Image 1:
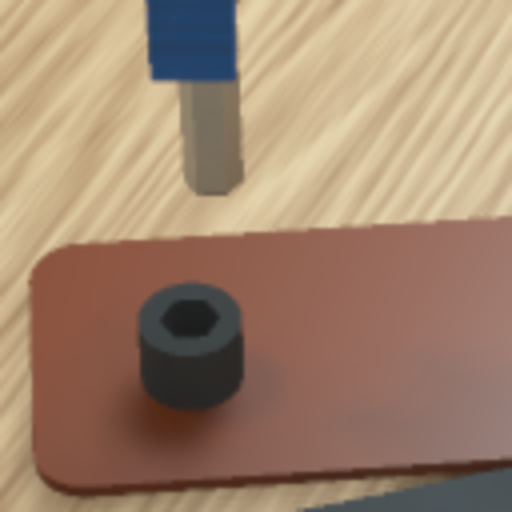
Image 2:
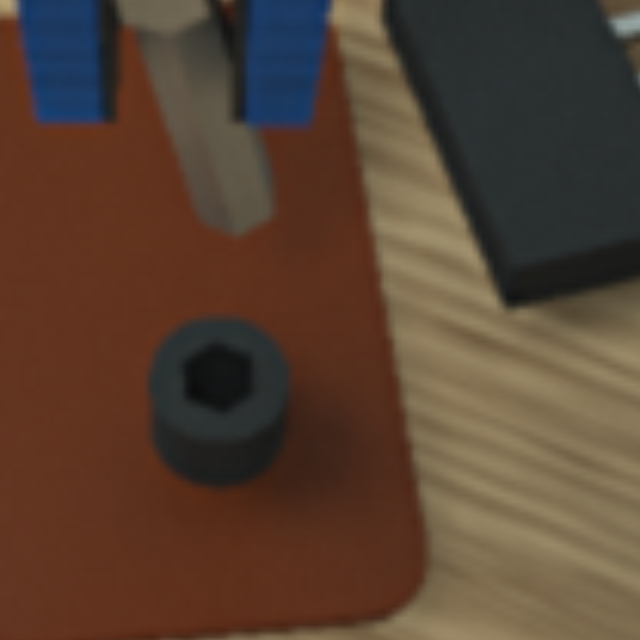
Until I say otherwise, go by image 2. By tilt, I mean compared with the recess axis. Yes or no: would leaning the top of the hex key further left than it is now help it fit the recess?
no

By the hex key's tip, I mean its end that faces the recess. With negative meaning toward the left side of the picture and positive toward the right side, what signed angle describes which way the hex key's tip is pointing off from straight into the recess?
+11°

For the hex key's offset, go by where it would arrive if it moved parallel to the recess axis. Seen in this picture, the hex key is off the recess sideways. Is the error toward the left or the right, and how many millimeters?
Toward the right, 1.1 mm

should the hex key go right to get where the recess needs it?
no

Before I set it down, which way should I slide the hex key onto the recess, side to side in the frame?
Left

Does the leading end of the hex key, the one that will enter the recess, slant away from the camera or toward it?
away

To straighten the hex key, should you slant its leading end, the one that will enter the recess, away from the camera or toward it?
toward

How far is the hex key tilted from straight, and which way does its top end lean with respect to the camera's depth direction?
2 degrees, top end toward the camera

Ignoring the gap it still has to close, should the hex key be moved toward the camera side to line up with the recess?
Yes
